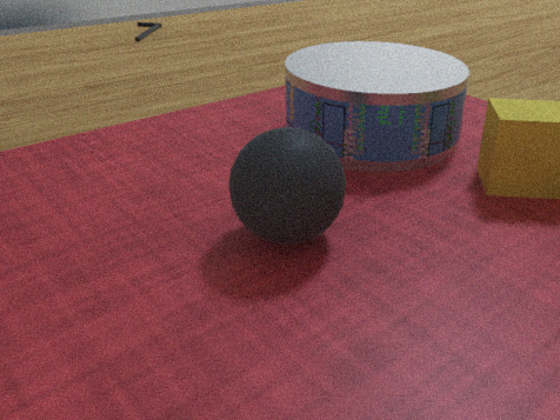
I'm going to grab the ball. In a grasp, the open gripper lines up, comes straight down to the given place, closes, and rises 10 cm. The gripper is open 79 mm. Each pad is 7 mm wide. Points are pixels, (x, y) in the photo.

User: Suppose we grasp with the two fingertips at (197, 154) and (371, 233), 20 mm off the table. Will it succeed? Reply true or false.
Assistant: true
